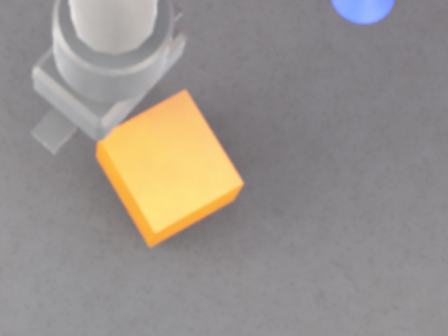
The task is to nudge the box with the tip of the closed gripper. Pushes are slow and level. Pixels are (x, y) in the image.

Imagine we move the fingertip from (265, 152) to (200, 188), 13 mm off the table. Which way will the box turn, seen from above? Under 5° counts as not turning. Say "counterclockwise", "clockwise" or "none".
clockwise
